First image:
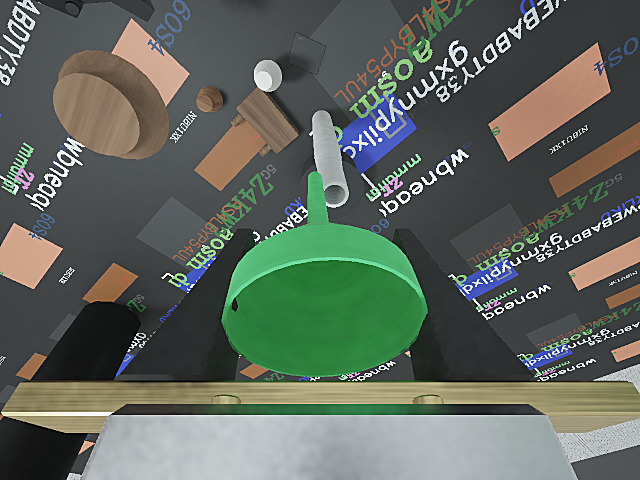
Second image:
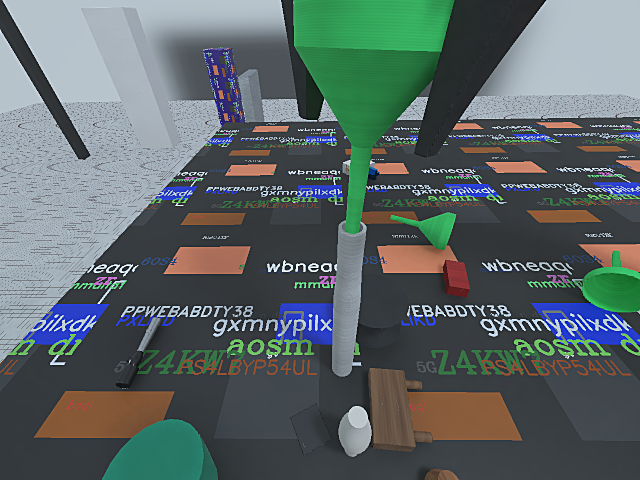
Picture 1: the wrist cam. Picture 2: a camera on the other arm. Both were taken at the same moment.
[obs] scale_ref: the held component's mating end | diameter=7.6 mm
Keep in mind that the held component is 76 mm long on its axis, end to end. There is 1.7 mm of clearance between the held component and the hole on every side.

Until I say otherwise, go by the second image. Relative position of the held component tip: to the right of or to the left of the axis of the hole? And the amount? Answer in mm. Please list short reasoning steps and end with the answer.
Tip at (352, 230), hole at (352, 227)
Gap along the axis ≈ 10.8 mm
Pushed straight in, it lands at (350, 248)
Its miss has a component of 0.0 px to the left
Scale that way ≈ 2.05 px/mm
Offset = 0.0 / 2.05 = 0.0 mm
Answer: 0.0 mm

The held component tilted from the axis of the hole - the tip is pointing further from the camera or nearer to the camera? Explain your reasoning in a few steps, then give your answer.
If it were straight, the held component would be seen about 53° from end-on
It's seen about 57° from end-on
Its rear end leans 57 - 53 = 4° further from the camera, so its tip points nearer to the camera
Answer: nearer

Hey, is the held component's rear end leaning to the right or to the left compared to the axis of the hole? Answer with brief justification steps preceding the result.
Tip at (352, 230)
50 mm back along its center line: (366, 105)
If it were straight, that would be at (361, 107)
The difference has a component of 5.2 px to the right
At about 3.06 px/mm, that's 5.2 / 3.06 = 1.7 mm
Its rear end leans asin(1.7 / 50) = 2° that way, so its tip points to the left
Answer: right

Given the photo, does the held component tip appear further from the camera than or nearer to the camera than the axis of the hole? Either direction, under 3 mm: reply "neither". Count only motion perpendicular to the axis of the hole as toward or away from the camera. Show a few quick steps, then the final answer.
The second image: tip at (352, 230), hole at (352, 227)
The first image: tip at (314, 178), hole at (334, 194)
Let g be the gap along the axis, d the offset away from the second image's camera, and s the offset to the right in the second image
s ≈ 0.0 mm
In the second image it looks -1.4 mm out along the axis: 0.8 g + 0.59 d = -1.4
In the first image it looks -8.7 mm out along the axis: 0.46 g + 0.81 d + 0.37 s = -8.7
Solving: g = 10.6 mm, d = -16.8 mm
Answer: nearer
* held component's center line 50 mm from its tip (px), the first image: (320, 256)
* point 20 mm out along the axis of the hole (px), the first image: (337, 215)
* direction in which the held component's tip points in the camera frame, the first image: [-0.05, -0.64, 0.77]
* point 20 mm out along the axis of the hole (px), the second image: (355, 192)
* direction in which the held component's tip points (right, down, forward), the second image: [-0.03, 0.81, 0.59]
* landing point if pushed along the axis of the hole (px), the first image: (314, 168)
